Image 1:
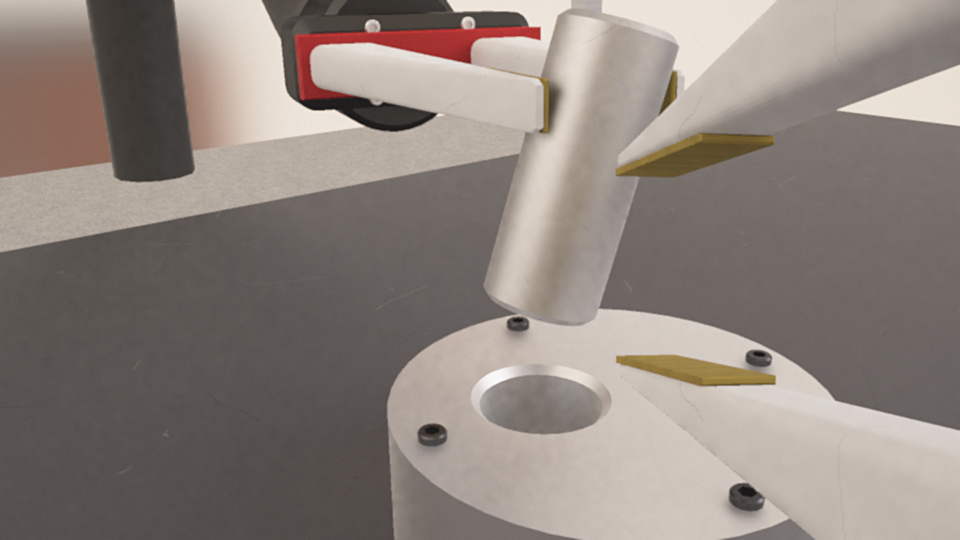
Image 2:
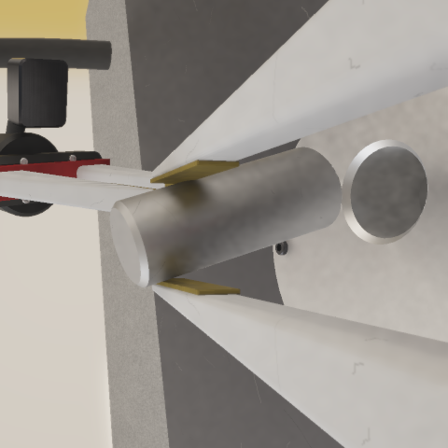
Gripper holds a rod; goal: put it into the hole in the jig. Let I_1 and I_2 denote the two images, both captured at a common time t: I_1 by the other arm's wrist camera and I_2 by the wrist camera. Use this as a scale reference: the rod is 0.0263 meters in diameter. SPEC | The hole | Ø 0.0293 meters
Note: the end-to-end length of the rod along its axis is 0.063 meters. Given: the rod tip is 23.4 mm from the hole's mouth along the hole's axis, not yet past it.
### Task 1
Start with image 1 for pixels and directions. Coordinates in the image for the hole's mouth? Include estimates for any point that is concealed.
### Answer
[540, 396]

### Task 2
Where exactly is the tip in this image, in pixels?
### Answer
[537, 306]

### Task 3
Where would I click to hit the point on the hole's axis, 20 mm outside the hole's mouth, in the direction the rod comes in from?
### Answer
[542, 319]

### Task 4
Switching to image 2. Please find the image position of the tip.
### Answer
[312, 187]

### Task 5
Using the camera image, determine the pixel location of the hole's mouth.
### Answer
[379, 192]

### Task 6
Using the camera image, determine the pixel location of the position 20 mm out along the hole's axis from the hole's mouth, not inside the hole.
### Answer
[322, 191]

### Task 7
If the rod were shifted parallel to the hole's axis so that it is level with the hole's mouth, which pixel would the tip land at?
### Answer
[379, 188]

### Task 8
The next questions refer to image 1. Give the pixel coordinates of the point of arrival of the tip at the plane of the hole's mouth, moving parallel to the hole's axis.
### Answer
[536, 397]

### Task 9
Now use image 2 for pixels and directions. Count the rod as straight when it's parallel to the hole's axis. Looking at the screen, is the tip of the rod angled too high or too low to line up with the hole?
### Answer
Too high

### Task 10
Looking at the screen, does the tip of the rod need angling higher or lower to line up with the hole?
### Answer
Lower

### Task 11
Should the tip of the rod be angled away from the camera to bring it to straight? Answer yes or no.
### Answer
no

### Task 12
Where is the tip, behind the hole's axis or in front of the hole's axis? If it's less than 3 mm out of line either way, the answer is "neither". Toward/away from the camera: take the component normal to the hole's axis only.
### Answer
neither

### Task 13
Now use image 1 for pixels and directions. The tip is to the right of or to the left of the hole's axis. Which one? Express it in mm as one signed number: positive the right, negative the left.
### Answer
-1.1
